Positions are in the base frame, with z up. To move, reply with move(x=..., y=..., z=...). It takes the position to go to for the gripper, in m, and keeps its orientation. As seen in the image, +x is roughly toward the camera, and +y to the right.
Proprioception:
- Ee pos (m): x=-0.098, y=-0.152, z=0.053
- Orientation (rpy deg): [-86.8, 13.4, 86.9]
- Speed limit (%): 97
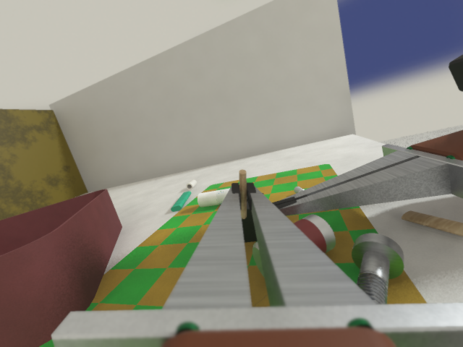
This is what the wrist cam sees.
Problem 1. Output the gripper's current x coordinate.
-0.098
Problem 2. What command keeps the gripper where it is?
move(x=-0.098, y=-0.152, z=0.053)
